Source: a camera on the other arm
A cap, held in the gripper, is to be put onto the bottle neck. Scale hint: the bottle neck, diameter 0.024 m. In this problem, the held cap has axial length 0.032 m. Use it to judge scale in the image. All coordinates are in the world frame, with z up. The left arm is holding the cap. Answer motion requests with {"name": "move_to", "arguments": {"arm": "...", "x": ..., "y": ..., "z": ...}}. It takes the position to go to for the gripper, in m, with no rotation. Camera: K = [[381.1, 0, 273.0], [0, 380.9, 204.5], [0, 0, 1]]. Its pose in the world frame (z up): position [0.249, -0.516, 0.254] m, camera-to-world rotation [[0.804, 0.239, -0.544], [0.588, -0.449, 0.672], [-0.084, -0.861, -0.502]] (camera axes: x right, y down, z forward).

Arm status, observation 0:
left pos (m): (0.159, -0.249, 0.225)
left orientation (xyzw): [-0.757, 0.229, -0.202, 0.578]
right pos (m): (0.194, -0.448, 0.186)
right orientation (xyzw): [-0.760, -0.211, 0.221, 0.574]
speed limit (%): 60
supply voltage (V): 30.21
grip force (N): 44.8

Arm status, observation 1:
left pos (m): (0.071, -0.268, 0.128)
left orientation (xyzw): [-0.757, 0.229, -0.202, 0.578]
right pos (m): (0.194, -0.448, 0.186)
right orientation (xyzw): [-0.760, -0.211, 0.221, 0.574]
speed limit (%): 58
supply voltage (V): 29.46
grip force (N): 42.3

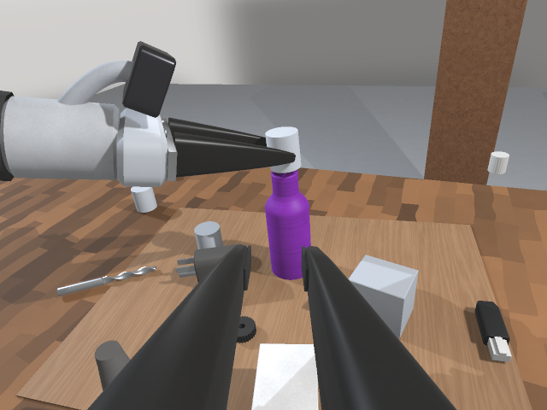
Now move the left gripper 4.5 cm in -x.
{"name": "move_to", "arguments": {"arm": "left", "x": 0.026, "y": -0.268, "z": 0.128}}
